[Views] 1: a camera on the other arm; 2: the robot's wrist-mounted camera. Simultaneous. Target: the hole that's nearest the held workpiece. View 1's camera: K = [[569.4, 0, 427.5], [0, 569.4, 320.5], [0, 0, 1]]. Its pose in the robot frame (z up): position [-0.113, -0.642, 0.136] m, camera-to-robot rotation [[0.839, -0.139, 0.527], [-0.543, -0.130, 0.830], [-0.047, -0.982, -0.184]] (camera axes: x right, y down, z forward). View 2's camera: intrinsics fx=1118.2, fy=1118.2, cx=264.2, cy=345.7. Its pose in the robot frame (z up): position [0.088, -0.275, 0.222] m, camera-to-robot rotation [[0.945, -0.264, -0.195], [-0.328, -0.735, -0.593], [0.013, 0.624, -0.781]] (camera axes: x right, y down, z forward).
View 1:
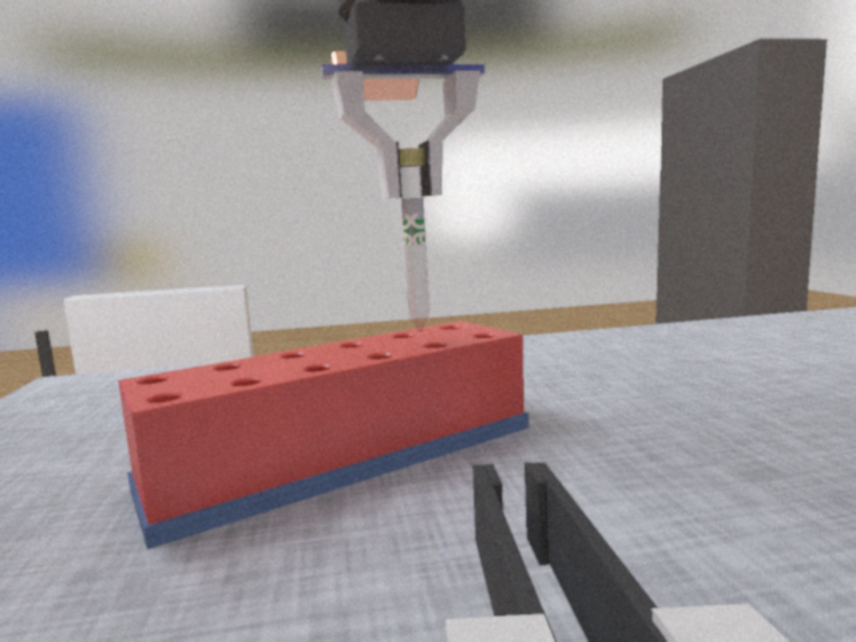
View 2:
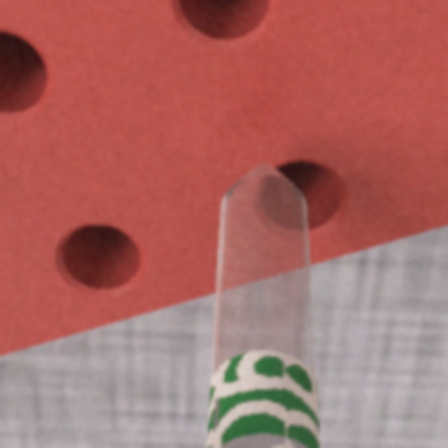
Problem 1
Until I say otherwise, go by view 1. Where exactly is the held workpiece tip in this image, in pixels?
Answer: (420, 331)

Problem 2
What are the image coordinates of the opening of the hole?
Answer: (435, 345)

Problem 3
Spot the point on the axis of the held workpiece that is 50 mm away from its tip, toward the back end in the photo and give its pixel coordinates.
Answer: (415, 246)

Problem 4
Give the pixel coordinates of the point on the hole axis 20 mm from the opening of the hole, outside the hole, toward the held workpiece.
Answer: (433, 311)

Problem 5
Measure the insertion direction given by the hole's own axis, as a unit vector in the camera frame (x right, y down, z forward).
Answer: [0.05, 0.98, 0.18]

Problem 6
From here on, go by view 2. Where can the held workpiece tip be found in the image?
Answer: (264, 172)

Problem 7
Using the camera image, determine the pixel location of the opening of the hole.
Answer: (300, 200)

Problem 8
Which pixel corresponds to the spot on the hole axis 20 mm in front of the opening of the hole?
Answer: (305, 268)

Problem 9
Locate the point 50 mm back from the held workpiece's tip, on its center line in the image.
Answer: (263, 382)

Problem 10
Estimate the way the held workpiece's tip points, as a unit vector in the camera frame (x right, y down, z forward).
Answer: [0.00, -0.63, 0.77]

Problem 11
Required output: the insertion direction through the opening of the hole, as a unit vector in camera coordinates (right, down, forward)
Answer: [-0.01, -0.62, 0.78]

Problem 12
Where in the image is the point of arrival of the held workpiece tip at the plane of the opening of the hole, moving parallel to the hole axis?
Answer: (263, 149)

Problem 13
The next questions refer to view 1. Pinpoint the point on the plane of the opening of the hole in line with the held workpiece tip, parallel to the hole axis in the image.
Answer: (421, 342)

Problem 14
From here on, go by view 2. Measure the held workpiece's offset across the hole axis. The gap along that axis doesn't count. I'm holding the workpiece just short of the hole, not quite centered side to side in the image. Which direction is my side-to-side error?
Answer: Leftward.

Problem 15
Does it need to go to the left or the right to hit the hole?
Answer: right

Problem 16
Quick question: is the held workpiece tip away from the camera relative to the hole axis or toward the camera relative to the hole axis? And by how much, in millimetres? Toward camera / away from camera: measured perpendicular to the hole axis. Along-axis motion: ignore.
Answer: Toward, 9.8 mm

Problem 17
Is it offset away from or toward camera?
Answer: Toward

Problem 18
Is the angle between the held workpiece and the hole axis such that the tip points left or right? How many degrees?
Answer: Right, 1 degree

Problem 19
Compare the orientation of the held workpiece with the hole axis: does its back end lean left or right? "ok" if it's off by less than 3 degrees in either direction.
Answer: ok

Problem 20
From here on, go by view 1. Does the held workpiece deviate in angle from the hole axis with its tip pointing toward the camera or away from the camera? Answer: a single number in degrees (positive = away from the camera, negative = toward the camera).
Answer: +1
